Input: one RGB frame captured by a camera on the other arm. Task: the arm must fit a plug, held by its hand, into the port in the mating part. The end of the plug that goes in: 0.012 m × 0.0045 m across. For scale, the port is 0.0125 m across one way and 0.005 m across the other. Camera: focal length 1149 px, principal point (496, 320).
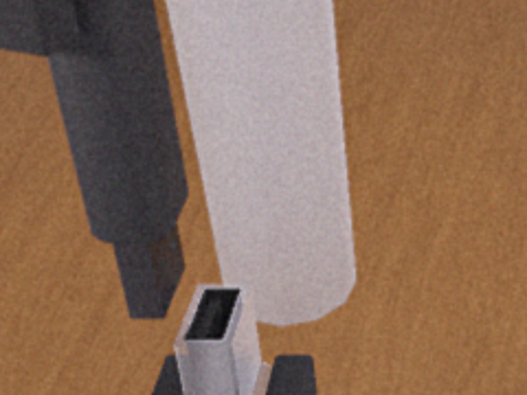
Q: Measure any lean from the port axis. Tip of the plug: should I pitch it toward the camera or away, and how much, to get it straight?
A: Toward, 2°
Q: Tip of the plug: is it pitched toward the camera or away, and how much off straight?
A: Away, 2°
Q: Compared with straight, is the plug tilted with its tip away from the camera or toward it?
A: It's tilted with its tip away from the camera.
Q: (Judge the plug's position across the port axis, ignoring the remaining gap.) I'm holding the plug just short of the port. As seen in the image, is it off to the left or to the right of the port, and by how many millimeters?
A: To the left, 6.4 mm
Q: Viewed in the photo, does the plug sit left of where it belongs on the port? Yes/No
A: Yes
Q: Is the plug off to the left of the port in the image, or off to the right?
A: It's off to the left.
